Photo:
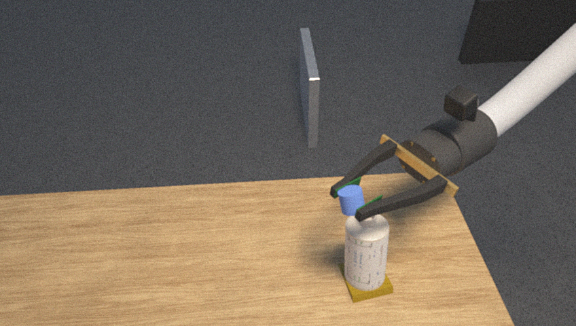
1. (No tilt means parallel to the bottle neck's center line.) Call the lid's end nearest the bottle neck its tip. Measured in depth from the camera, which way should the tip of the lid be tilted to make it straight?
Away from the camera
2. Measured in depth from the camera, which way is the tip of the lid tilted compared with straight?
Toward the camera
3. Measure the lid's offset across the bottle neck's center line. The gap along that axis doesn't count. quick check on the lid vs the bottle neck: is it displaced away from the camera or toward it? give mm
toward the camera, 33.3 mm
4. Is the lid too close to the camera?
Yes.
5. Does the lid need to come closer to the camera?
No.
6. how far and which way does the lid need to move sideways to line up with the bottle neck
16.4 mm right
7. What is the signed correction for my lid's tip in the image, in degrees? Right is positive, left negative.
-12°
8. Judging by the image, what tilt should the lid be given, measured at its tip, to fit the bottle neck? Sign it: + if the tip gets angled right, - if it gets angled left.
-12°
